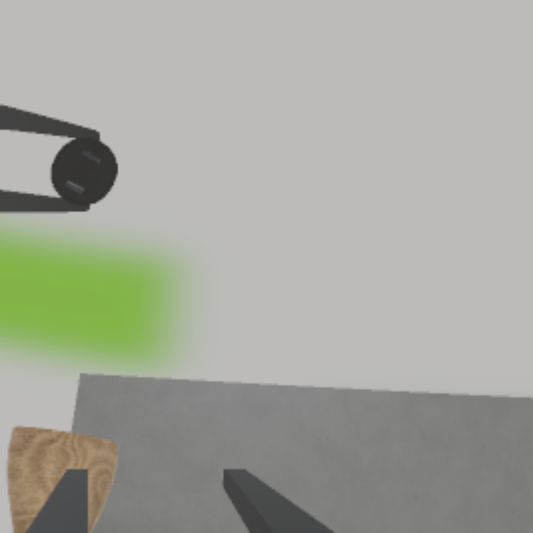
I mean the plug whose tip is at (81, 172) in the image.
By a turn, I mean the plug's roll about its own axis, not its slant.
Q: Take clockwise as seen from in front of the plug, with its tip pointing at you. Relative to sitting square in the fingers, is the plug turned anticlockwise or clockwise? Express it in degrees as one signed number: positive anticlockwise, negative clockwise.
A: -21
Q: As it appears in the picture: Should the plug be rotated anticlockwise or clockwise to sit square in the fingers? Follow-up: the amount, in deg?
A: 21° anticlockwise
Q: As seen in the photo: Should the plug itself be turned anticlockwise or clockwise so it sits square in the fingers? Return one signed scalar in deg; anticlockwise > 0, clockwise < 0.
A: 21
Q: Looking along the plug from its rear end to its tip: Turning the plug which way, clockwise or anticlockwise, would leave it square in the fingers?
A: clockwise
